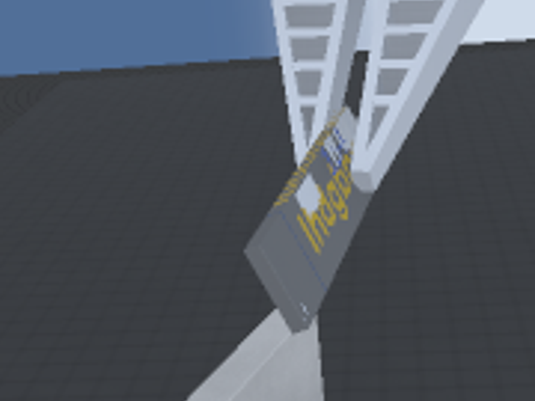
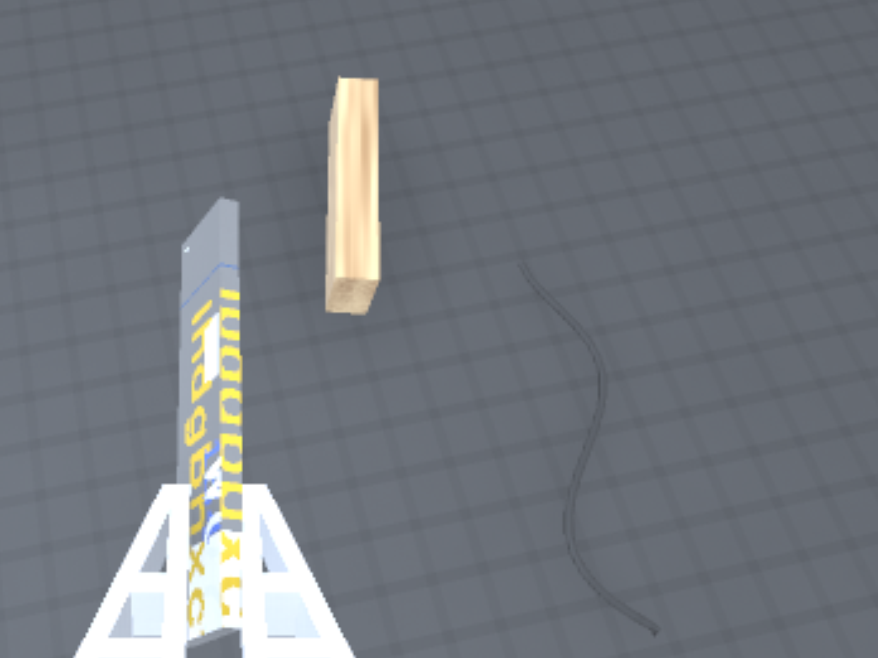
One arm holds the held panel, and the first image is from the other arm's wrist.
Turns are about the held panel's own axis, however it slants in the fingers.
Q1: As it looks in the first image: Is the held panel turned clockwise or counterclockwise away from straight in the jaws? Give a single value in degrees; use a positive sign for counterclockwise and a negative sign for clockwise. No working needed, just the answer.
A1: 23
